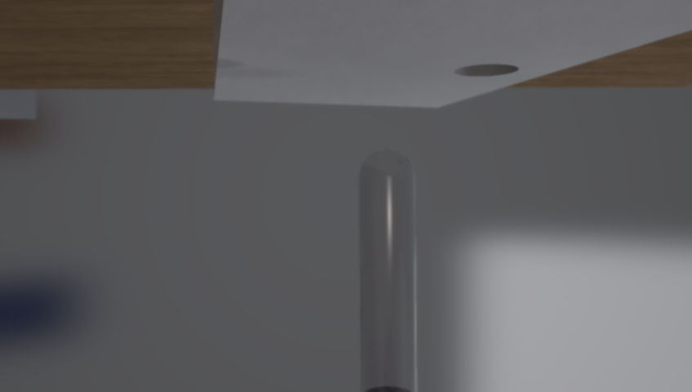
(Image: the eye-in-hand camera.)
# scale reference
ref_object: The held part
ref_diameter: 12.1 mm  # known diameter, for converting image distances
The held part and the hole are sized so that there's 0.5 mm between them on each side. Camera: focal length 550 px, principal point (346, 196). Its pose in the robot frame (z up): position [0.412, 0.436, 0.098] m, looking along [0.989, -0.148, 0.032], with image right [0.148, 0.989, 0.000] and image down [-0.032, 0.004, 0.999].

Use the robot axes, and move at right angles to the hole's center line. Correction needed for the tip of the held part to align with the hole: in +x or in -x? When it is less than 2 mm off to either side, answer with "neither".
neither

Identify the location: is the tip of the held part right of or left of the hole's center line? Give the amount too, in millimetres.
21 mm left

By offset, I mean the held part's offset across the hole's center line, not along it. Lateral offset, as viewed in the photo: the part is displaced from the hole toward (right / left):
Left

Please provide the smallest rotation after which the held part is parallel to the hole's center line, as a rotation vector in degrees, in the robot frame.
[1, 0, 0]

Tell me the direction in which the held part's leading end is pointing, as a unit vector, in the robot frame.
[0.00, -0.01, -1.00]

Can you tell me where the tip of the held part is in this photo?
(386, 149)

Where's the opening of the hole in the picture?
(485, 70)

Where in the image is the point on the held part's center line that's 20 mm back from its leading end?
(387, 242)

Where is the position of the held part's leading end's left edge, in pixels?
(381, 150)

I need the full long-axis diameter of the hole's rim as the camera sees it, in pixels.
65

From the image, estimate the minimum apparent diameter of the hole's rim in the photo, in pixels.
12

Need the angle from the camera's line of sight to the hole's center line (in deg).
79

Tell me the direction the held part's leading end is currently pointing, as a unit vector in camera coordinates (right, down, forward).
[-0.01, -1.00, -0.03]

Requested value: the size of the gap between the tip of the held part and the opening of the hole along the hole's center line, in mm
16

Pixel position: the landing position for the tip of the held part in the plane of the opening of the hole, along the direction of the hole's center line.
(386, 74)
